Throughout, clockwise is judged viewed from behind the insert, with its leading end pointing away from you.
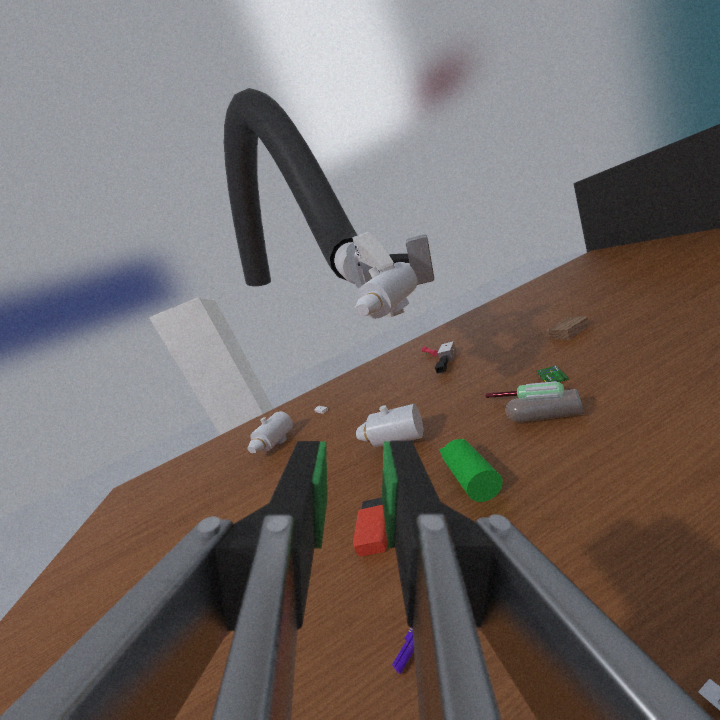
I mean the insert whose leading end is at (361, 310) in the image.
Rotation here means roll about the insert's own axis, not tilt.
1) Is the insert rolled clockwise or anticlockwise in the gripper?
clockwise
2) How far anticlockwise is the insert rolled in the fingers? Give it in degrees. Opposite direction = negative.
-19
